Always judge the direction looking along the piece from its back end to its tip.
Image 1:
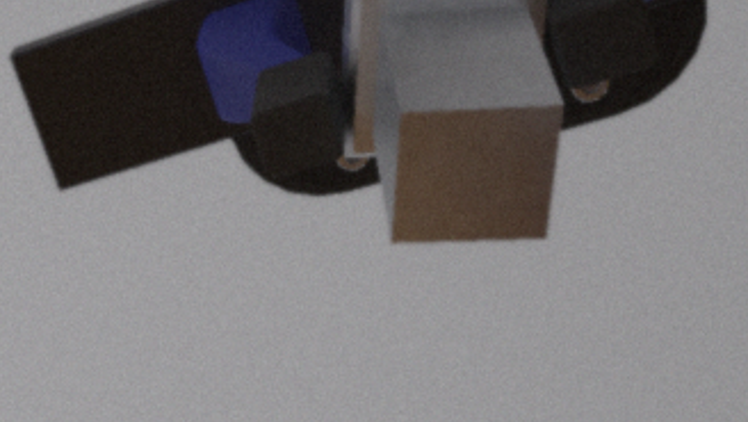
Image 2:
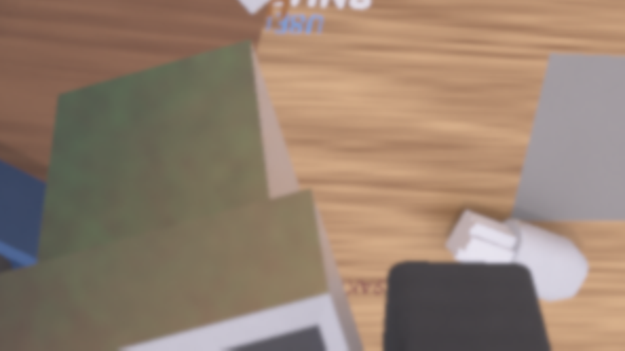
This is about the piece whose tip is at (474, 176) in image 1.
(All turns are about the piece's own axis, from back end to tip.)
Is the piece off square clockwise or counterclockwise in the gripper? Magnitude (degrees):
counterclockwise, 18 degrees

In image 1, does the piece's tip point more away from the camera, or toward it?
toward
